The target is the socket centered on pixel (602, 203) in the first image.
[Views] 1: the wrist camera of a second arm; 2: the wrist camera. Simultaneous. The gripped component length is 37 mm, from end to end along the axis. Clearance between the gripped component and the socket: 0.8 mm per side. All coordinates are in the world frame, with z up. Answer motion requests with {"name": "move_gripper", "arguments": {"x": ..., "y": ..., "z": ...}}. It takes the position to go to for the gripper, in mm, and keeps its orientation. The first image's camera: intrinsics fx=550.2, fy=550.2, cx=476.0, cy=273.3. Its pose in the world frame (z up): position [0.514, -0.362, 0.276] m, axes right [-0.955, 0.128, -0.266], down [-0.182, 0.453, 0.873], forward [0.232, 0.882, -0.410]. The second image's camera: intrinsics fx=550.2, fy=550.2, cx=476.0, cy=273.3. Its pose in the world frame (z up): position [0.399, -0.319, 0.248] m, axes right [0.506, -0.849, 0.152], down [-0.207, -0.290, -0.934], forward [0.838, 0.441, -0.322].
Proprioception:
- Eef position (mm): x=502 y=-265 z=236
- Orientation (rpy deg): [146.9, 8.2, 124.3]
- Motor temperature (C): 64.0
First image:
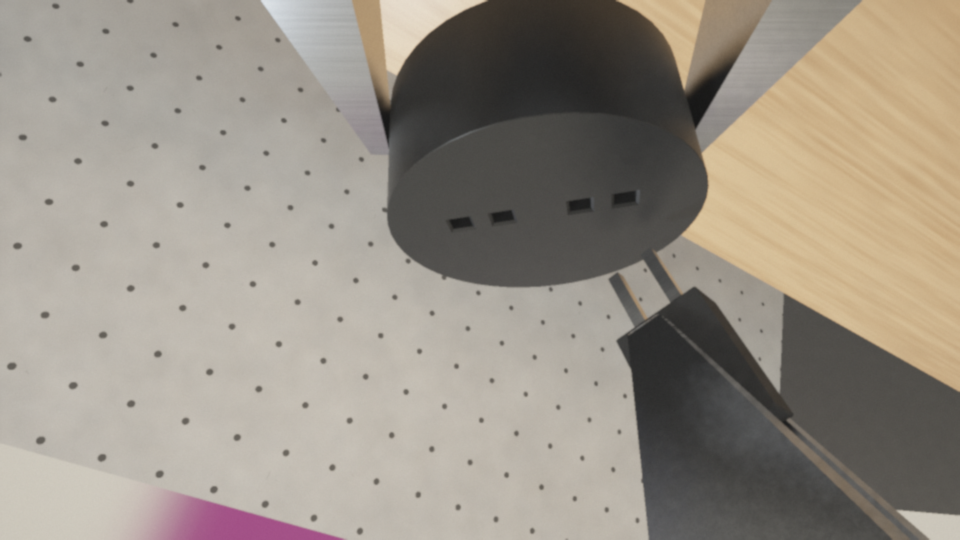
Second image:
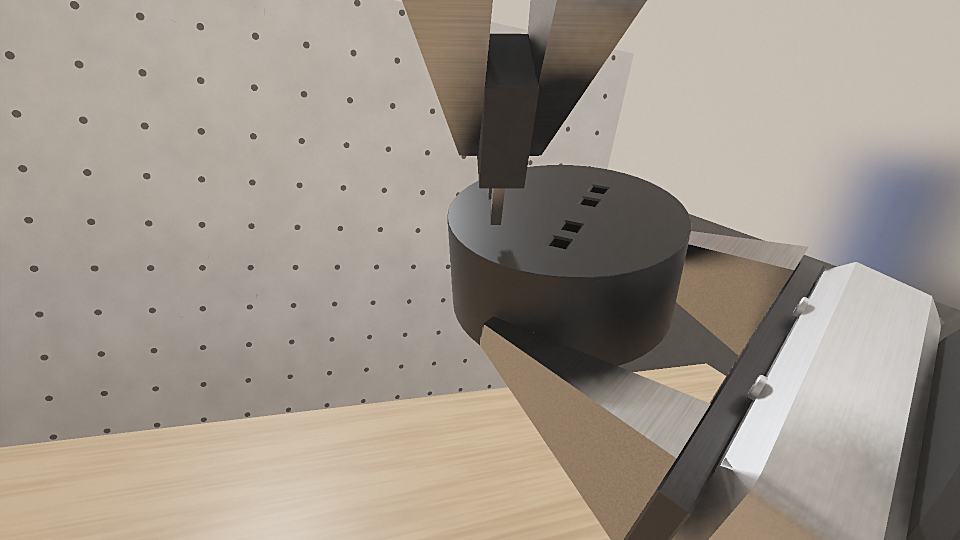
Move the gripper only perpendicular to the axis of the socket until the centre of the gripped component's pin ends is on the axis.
{"name": "move_gripper", "arguments": {"x": 508, "y": -280, "z": 238}}

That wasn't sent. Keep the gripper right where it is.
{"name": "move_gripper", "arguments": {"x": 502, "y": -265, "z": 236}}

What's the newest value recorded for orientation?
[146.9, 8.2, 124.3]
